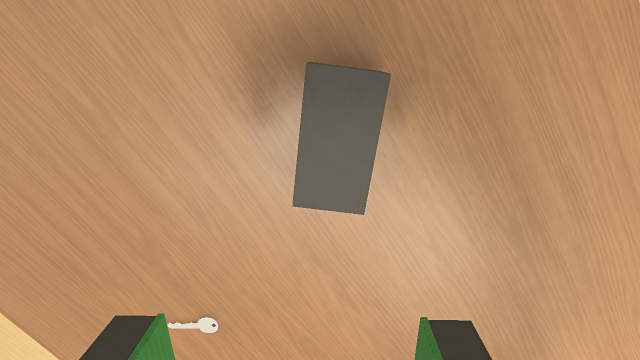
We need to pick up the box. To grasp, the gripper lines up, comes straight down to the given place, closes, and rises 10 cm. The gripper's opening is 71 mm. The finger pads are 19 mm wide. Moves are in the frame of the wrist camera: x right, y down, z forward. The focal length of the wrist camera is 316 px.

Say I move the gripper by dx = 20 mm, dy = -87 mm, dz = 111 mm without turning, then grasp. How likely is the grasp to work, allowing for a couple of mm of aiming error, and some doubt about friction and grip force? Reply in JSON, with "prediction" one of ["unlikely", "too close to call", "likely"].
{"prediction": "likely"}

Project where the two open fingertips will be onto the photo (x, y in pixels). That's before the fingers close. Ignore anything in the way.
[283, 115] and [394, 115]

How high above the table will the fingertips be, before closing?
22 mm

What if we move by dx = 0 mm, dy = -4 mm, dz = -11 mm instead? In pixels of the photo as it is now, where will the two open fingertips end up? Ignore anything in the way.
[150, 342] and [429, 346]

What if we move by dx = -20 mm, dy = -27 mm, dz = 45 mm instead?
[174, 224] and [338, 225]

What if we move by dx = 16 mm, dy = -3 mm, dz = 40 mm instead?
[254, 282] and [426, 284]

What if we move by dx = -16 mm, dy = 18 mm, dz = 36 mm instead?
[174, 338] and [350, 341]

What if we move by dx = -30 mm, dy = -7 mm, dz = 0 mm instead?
[67, 314] and [311, 318]

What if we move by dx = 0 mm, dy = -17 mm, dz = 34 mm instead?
[211, 253] and [389, 254]

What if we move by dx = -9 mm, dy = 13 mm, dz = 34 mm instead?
[188, 327] and [367, 330]
